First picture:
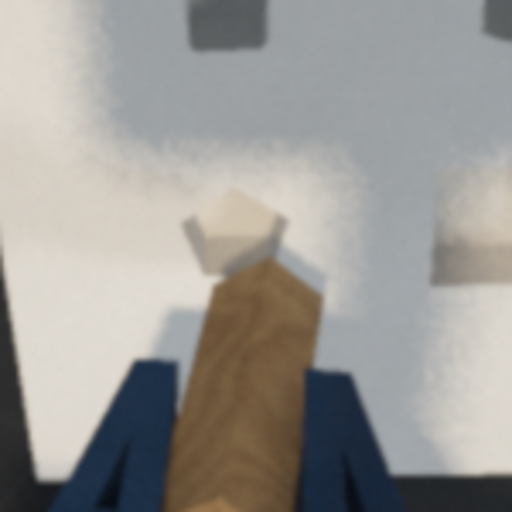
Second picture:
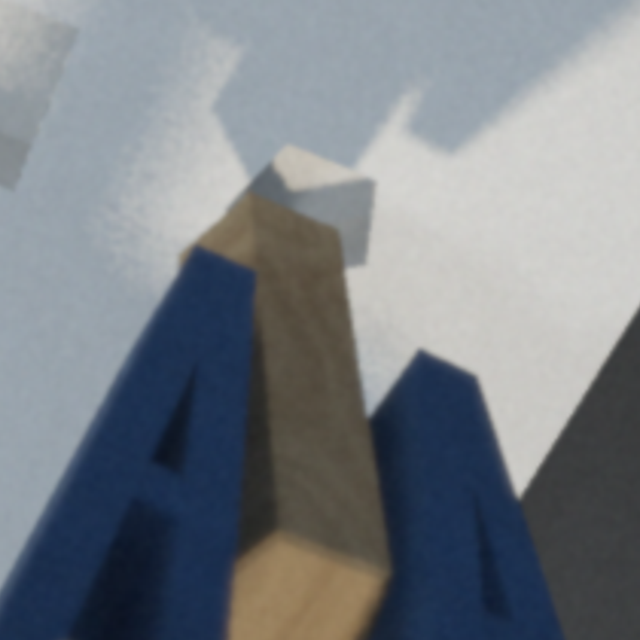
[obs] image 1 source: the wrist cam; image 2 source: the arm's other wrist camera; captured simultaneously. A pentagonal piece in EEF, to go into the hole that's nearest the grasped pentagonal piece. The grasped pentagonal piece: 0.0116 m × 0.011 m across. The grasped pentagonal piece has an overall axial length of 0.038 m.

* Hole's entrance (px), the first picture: (235, 236)
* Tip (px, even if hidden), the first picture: (267, 303)
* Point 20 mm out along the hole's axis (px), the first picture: (233, 343)
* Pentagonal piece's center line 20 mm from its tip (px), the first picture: (243, 421)
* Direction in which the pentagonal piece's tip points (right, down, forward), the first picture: [0.21, -0.61, 0.76]
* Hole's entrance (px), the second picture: (305, 217)
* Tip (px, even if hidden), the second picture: (262, 260)
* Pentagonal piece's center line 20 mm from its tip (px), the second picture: (277, 426)
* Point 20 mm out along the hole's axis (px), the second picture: (292, 351)
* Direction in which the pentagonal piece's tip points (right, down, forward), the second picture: [0.02, -0.58, 0.82]
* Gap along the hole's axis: 11.4 mm
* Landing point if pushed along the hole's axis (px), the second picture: (271, 188)
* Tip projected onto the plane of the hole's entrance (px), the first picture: (266, 244)

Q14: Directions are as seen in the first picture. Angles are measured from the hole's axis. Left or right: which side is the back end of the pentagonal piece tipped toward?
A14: Left

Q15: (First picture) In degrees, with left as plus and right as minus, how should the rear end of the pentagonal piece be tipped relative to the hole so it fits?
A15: -7°

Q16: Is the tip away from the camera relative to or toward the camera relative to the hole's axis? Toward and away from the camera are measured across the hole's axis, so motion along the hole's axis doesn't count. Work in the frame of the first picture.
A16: Away

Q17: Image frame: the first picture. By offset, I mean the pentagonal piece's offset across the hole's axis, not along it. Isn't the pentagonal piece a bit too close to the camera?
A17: No

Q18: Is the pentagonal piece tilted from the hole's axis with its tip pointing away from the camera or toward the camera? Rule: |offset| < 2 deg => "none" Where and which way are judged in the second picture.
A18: Toward

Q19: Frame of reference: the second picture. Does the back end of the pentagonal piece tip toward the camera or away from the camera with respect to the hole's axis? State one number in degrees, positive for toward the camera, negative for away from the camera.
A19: -3
